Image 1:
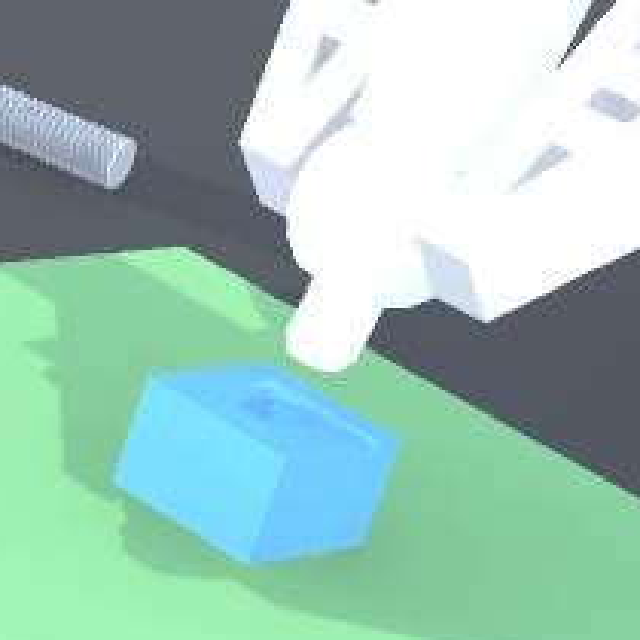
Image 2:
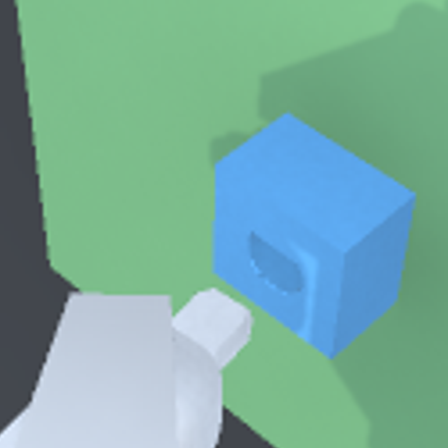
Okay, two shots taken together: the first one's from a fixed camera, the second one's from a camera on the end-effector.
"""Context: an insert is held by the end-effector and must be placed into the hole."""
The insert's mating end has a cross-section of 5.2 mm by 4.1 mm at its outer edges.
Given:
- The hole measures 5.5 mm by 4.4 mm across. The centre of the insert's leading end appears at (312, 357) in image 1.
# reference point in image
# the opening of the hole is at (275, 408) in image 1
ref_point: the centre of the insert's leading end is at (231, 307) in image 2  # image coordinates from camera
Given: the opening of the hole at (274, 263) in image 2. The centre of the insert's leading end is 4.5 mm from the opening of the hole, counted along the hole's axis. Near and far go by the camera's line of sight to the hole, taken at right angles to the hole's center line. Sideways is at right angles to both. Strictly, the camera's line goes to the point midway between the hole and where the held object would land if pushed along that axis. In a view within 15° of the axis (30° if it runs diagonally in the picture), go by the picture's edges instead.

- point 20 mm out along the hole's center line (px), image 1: (378, 130)
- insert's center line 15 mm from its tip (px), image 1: (419, 154)
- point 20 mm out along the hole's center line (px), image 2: (75, 423)
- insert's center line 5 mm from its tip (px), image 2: (189, 352)
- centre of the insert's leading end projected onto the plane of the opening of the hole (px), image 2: (271, 274)
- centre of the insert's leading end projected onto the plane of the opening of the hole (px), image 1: (289, 417)
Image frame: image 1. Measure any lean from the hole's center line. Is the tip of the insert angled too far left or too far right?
Too far left
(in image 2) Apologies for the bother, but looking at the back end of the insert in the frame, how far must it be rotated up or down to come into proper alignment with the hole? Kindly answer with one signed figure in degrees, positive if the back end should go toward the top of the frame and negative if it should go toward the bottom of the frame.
+7°
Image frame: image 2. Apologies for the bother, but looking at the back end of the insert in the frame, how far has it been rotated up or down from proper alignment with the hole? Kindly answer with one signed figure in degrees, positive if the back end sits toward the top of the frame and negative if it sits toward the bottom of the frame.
-7°
